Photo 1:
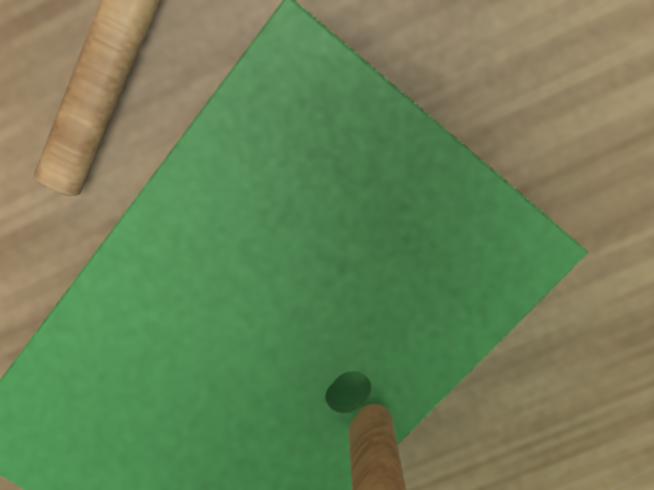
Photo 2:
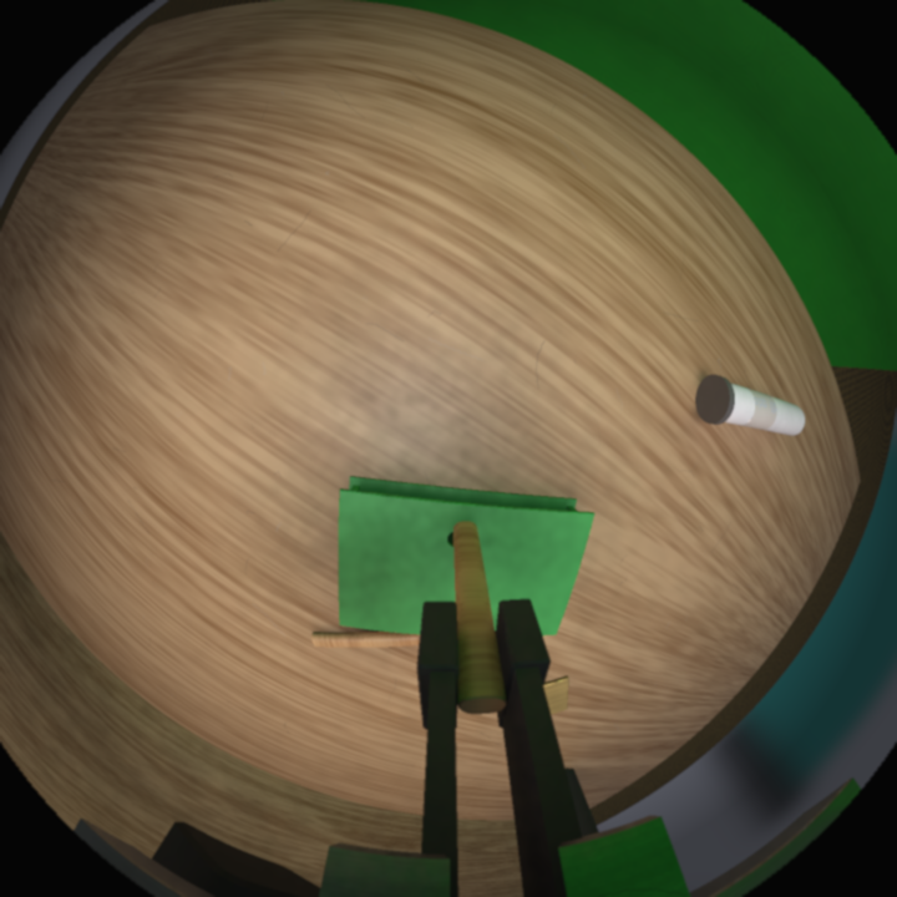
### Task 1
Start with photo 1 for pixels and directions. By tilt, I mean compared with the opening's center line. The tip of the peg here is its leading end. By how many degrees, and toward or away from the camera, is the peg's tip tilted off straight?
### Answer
5 degrees, away from the camera.
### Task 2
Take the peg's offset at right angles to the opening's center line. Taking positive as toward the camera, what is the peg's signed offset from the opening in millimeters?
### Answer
-5.4 mm
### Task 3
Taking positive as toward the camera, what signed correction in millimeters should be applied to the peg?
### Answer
+5.4 mm
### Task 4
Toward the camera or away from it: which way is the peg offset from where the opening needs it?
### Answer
Away
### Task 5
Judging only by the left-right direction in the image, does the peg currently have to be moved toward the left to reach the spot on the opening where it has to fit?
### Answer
Yes
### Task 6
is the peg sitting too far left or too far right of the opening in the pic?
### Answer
too far right
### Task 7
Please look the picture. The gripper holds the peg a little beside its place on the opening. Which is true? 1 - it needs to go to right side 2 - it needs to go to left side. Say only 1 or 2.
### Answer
2
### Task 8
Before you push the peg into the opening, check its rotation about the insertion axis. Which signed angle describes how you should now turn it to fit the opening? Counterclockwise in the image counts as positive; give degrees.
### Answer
-8°
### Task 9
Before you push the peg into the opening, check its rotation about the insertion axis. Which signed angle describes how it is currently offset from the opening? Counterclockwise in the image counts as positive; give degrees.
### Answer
+8°
